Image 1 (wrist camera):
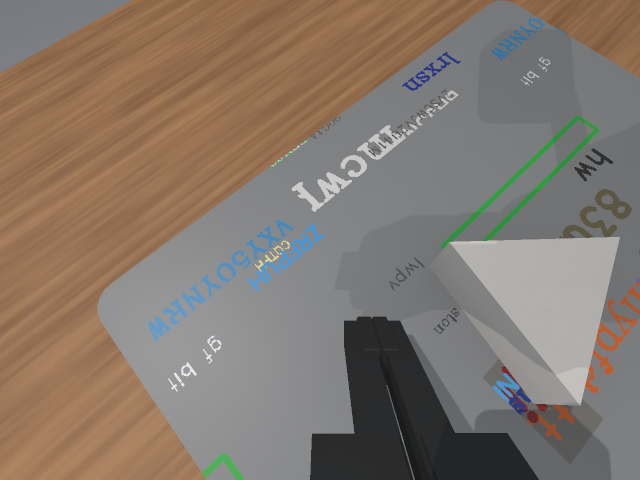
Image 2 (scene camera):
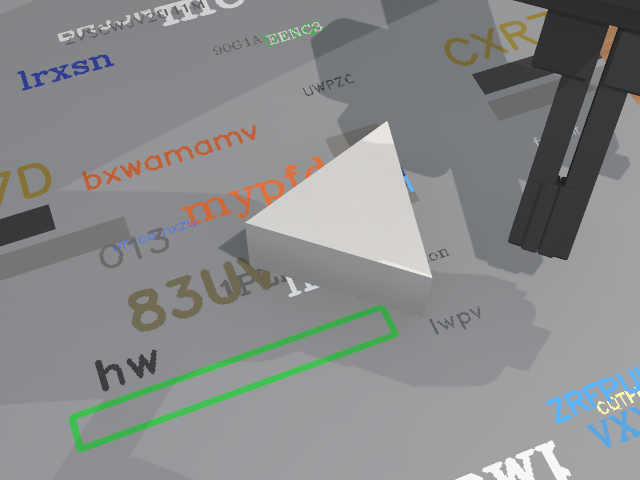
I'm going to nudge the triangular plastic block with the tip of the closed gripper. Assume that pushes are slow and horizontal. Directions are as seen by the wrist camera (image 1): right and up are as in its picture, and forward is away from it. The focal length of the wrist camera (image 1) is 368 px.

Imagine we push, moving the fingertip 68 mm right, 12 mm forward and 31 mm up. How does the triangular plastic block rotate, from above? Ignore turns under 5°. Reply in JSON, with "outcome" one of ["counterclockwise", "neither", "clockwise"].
{"outcome": "clockwise"}

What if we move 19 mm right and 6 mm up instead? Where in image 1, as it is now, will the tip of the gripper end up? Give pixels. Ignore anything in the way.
(419, 317)

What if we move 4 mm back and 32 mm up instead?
(372, 252)
